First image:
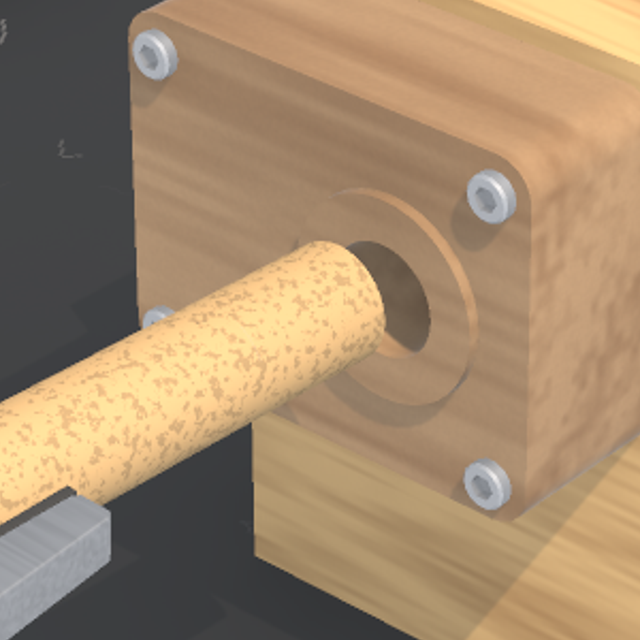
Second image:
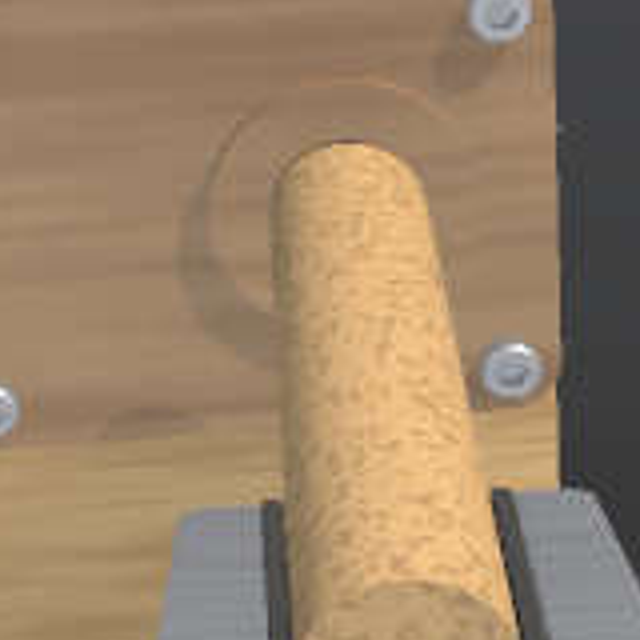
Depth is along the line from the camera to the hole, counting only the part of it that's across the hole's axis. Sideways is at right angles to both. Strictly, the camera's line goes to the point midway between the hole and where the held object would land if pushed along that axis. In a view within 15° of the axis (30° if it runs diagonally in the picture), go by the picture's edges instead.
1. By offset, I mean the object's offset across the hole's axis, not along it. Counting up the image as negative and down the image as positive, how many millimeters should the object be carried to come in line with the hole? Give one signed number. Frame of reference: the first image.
+2.7 mm
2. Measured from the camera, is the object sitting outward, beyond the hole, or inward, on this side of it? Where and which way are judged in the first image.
Inward
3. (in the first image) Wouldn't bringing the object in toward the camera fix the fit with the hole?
No
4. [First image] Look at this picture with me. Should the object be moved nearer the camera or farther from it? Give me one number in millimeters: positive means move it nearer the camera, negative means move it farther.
-2.2 mm
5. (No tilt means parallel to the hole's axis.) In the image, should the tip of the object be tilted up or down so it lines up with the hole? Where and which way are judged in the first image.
up
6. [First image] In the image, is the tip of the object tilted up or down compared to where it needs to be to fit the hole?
down
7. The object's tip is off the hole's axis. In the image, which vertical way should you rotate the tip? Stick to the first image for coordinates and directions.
Up
